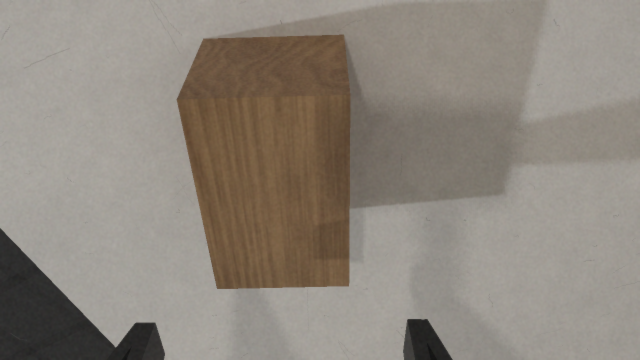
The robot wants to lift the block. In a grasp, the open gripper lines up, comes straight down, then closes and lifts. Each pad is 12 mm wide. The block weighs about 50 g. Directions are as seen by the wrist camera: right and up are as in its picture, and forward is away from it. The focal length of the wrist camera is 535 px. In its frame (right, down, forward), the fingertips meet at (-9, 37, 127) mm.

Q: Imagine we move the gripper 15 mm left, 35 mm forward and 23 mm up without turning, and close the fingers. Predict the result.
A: A finger hits the block on the way in.

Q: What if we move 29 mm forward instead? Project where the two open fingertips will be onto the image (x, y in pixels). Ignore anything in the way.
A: (190, 309) and (389, 306)

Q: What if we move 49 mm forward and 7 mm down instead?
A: (204, 316) and (381, 313)

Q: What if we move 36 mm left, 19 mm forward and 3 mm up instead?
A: (49, 308) and (262, 306)

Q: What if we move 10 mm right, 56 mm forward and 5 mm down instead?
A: (239, 303) and (408, 301)

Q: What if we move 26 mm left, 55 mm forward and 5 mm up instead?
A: (132, 277) and (303, 275)

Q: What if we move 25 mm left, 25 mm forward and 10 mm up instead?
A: (97, 275) and (302, 273)

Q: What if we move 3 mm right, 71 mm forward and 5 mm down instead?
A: (224, 296) and (381, 294)
